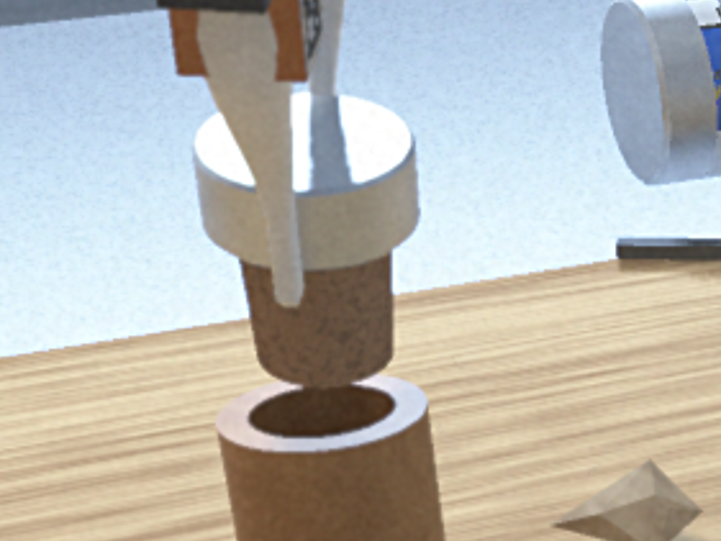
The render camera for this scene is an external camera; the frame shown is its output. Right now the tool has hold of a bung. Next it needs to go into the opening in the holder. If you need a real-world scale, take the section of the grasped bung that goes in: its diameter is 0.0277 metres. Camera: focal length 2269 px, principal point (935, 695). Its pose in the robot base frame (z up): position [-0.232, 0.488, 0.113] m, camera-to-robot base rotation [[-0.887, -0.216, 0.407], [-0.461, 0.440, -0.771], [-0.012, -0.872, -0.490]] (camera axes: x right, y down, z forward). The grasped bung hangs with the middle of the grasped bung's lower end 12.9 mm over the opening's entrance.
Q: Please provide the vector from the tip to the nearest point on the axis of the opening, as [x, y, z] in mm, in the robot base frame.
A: [3.8, -0.6, 0.0]
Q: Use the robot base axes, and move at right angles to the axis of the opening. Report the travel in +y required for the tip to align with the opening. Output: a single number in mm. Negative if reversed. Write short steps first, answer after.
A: Move right ≈ -2.3 mm, along [-0.72, -0.69, 0.00]
Move away from the camera ≈ 3.0 mm, along [0.69, -0.72, 0.00]
y: -2.3 × -0.69 + 3.0 × -0.72 = -0.6 mm
Answer: -0.6
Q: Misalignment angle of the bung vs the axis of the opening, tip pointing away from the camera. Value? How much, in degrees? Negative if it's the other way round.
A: 12
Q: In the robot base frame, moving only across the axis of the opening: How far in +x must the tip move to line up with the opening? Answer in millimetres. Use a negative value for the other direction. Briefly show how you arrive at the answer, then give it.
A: Move right ≈ -2.3 mm, along [-0.72, -0.69, 0.00]
Move away from the camera ≈ 3.0 mm, along [0.69, -0.72, 0.00]
x: -2.3 × -0.72 + 3.0 × 0.69 = 3.7 mm
Answer: 3.7
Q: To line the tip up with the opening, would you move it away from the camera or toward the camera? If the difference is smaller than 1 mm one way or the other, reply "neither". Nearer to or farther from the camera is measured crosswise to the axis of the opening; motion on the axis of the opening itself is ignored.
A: Away
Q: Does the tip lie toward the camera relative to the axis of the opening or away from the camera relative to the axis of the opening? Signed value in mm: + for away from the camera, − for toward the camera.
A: -3.0
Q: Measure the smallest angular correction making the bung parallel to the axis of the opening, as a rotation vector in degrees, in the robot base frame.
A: [7, 10, 0]
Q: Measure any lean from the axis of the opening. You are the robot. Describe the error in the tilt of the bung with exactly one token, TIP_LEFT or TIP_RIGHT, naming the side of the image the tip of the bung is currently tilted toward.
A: TIP_LEFT
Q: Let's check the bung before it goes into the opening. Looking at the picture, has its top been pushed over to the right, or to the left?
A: Right
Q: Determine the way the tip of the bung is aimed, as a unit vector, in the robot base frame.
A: [0.17, -0.12, -0.98]
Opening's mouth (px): (322, 410)
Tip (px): (325, 351)
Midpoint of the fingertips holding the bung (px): (312, 238)
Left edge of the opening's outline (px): (247, 419)
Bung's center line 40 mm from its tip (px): (306, 160)
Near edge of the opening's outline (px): (326, 437)
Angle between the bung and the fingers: 0°
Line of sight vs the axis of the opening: 69°
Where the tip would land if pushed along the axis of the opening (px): (335, 414)
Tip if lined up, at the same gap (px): (312, 347)
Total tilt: 12°
